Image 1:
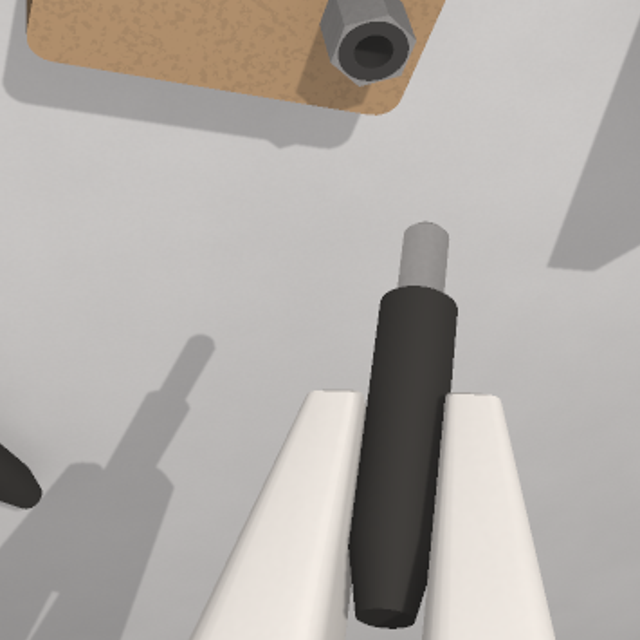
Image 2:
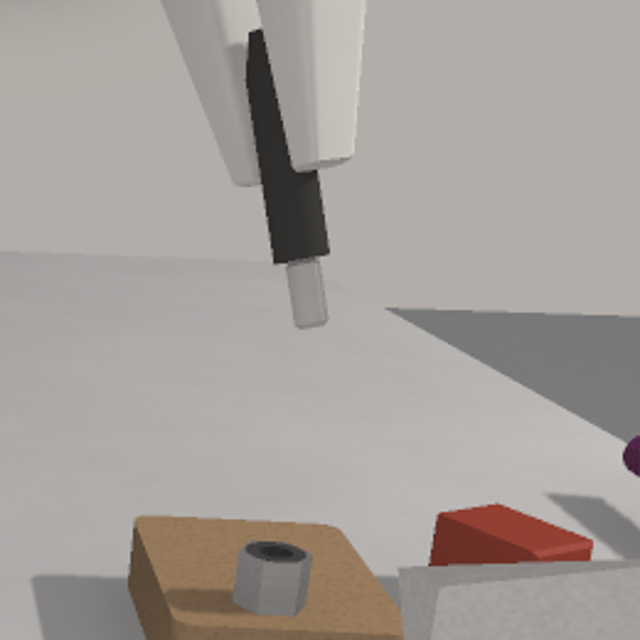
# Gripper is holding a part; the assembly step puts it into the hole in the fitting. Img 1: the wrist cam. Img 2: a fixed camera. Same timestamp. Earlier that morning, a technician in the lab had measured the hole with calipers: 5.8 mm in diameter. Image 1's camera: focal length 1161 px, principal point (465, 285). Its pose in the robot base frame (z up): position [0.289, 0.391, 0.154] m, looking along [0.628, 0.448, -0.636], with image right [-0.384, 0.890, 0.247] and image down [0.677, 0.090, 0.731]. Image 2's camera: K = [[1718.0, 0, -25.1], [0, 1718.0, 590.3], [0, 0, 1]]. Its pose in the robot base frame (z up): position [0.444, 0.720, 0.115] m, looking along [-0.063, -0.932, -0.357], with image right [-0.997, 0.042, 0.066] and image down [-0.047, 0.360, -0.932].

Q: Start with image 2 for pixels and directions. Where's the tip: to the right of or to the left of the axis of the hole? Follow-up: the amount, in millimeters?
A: 0.9 mm right

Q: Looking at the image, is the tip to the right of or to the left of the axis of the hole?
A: right

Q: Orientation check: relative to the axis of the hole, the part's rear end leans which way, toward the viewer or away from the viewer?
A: away

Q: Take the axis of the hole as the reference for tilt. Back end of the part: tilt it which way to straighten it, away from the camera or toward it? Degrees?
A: Toward the camera, 10°

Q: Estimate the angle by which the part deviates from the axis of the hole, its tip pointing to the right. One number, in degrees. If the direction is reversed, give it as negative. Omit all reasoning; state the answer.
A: 16

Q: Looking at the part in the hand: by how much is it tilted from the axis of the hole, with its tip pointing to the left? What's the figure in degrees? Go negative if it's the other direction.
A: -16

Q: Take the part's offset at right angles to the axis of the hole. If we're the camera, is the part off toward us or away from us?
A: away from us

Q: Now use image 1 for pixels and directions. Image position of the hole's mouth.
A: (373, 51)

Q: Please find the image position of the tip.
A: (427, 231)

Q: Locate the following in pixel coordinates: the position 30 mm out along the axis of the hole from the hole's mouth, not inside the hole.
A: (420, 195)

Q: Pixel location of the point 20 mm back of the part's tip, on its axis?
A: (411, 376)

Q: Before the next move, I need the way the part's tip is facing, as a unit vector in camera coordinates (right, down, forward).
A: [0.07, -0.82, 0.56]

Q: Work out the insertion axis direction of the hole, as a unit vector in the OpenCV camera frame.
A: [-0.25, -0.73, 0.64]

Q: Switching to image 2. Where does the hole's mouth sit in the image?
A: (275, 552)

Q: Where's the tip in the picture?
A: (312, 327)

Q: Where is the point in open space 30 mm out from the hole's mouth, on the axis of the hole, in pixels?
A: (299, 378)

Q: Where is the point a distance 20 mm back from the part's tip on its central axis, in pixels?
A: (293, 203)

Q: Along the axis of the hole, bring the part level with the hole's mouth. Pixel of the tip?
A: (281, 549)

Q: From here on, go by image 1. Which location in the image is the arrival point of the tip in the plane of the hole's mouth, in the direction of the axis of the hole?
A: (366, 42)

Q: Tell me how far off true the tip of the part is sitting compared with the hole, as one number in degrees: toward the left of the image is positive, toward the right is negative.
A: -19°

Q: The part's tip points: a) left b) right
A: b
